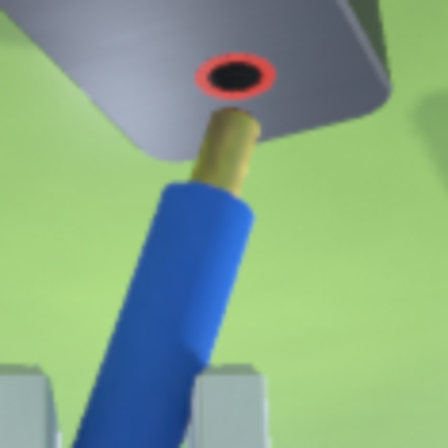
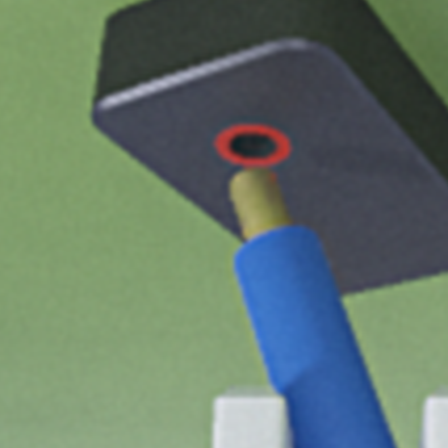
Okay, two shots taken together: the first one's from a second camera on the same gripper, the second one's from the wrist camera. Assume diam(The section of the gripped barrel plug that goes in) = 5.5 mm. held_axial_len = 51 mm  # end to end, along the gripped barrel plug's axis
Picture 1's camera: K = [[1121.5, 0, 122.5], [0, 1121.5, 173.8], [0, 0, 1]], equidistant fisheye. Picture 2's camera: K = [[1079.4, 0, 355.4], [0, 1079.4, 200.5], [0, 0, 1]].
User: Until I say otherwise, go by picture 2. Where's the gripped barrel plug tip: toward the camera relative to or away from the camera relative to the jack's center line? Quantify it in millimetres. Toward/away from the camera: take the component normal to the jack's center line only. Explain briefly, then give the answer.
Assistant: Picture 2: tip at (250,177), jack at (253,145)
Picture 1: tip at (237,116), jack at (235,76)
Let g be the gap along the axis, d the offset away from picture 2's camera, and s the offset to the right in picture 2
s ≈ -0.1 mm
In picture 2 it looks 3.7 mm out along the axis: 0.84 g + 0.54 d = 3.7
In picture 1 it looks 4.3 mm out along the axis: 0.83 g - 0.55 d - 0.13 s = 4.3
Solving: g = 4.8 mm, d = -0.6 mm
=> 0.6 mm toward

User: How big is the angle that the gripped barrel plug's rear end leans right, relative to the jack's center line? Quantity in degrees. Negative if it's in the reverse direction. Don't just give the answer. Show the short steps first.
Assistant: Tip at (250,177)
30 mm back along its center line: (328,404)
If it were straight, that would be at (236,426)
The difference has a component of 90.4 px right
At about 9.77 px/mm, that's 90.4 / 9.77 = 9.3 mm
Its rear end leans asin(9.3 / 30) = 18° that way, so its tip points left
=> 18

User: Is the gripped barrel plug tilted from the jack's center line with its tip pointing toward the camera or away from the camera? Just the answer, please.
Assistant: away
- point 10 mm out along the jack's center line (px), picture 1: (240,155)
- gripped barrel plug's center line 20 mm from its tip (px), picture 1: (182,283)
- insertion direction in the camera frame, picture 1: [0.00, -0.87, 0.49]
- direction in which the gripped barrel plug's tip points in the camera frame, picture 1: [0.32, -0.86, 0.41]
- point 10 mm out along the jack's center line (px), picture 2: (248,218)
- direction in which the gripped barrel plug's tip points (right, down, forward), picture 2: [-0.32, -0.78, 0.53]
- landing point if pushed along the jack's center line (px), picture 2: (252,143)
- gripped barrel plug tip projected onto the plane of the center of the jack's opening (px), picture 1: (234,80)

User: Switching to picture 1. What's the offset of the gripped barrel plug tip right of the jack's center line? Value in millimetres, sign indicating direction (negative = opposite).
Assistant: -0.1
